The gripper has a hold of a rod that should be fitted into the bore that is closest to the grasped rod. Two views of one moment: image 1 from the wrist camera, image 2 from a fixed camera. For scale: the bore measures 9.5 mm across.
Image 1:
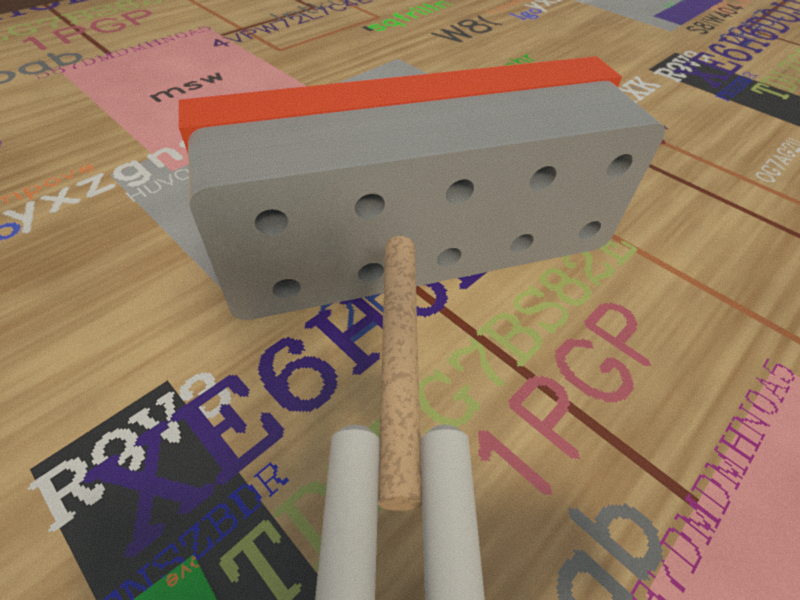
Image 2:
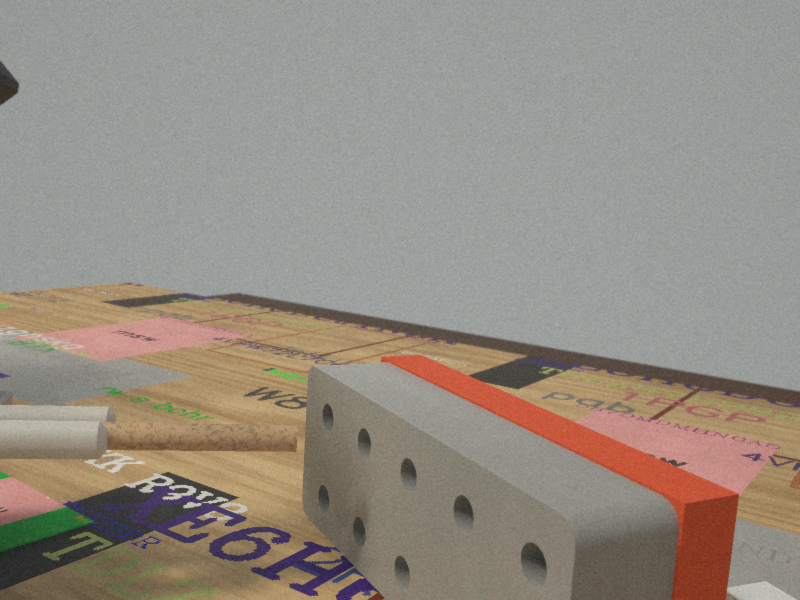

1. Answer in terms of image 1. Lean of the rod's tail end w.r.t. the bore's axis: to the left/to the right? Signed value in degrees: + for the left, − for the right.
16
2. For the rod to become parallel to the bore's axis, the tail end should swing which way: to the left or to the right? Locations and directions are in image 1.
right
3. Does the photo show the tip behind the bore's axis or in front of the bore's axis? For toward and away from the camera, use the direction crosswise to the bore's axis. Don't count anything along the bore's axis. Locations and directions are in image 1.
in front
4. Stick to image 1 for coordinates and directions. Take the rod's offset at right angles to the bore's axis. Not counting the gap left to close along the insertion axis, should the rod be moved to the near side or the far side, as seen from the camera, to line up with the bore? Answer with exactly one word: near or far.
far
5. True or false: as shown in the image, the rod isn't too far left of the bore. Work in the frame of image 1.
True
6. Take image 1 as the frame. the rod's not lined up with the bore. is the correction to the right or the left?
to the left
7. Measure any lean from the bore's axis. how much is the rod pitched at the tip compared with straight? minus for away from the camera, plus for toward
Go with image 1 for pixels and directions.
-6°
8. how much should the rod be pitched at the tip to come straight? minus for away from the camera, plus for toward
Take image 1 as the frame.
+6°
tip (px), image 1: (399, 247)
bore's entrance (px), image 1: (369, 206)
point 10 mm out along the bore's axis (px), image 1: (378, 228)
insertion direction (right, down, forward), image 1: [-0.29, -0.74, 0.60]
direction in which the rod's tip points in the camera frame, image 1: [0.00, -0.76, 0.65]
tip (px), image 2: (296, 438)
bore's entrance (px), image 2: (364, 443)
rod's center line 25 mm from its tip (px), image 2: (209, 437)
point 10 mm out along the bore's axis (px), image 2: (334, 446)
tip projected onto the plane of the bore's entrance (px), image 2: (368, 431)
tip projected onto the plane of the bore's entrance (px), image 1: (377, 193)
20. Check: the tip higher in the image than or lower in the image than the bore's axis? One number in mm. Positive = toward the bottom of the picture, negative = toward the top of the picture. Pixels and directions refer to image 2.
-3.5
